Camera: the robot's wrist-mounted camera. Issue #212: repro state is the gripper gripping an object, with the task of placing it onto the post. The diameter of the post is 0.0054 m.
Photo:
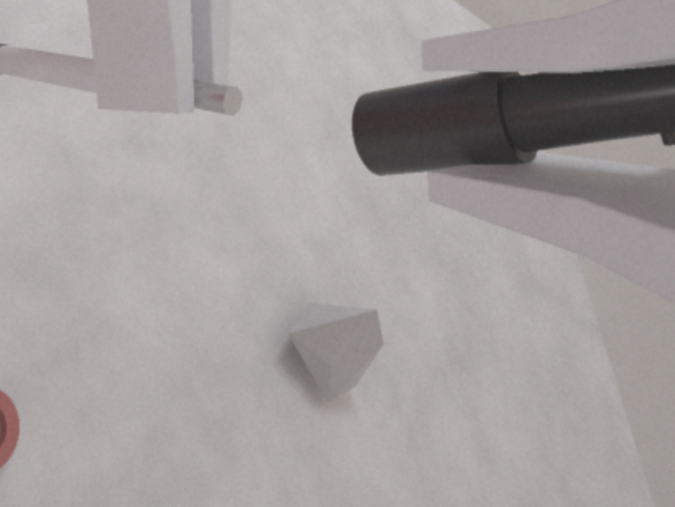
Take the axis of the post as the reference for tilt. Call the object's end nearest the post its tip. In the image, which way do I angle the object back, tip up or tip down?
Tip up
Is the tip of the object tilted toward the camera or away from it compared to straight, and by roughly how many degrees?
Away from the camera, 5°
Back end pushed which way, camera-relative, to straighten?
Away from the camera.
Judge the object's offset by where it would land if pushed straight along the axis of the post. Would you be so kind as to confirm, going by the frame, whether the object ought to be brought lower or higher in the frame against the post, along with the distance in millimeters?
Higher, 1 mm
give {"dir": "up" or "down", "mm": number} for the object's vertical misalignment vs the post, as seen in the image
{"dir": "down", "mm": 1}
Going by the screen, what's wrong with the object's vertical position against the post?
It's low
